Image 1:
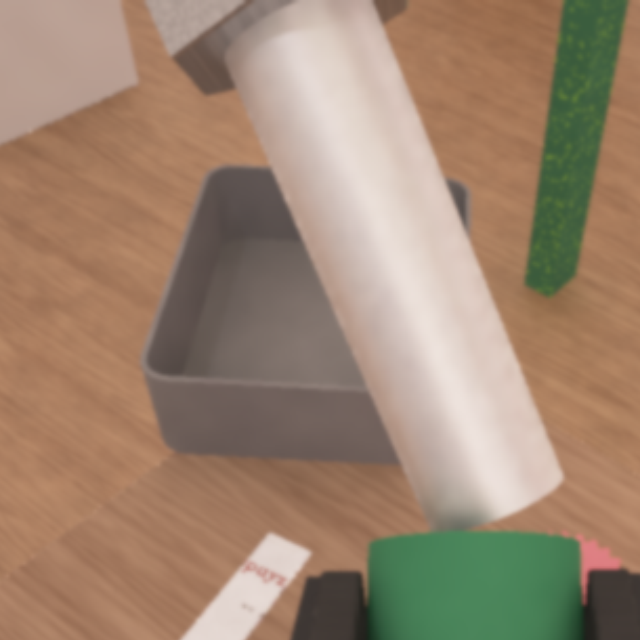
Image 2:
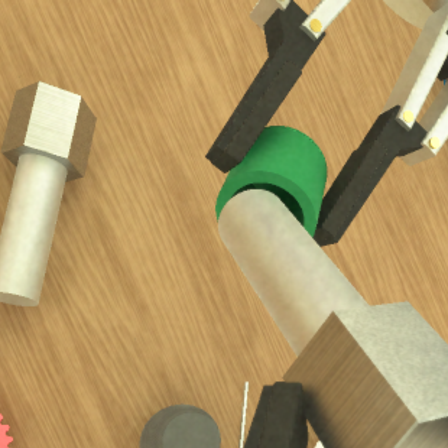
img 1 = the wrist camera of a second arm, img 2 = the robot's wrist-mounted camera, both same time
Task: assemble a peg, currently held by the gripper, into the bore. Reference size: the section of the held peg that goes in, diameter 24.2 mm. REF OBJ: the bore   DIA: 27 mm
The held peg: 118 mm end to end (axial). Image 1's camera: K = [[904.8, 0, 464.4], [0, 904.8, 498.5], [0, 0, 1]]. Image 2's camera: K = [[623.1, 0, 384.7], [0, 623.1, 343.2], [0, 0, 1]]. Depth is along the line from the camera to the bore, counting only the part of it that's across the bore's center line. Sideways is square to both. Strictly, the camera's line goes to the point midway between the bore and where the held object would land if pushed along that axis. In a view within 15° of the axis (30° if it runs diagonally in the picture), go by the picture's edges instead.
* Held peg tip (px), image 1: (496, 502)
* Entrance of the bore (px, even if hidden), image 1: (474, 545)
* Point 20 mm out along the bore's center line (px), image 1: (473, 428)
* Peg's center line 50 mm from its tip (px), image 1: (376, 217)
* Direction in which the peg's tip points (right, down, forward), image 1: [0.39, 0.90, 0.19]
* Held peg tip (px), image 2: (252, 222)
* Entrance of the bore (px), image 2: (266, 217)
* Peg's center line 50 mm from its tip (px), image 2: (311, 301)
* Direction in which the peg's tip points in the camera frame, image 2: [-0.48, -0.59, 0.65]
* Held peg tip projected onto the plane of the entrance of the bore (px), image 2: (256, 211)
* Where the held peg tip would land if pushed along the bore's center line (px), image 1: (497, 545)
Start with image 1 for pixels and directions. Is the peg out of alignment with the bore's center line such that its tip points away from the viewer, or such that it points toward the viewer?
Away
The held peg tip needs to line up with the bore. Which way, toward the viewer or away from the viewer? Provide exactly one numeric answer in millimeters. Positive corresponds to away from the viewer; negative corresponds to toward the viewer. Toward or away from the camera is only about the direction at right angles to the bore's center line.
-0.4
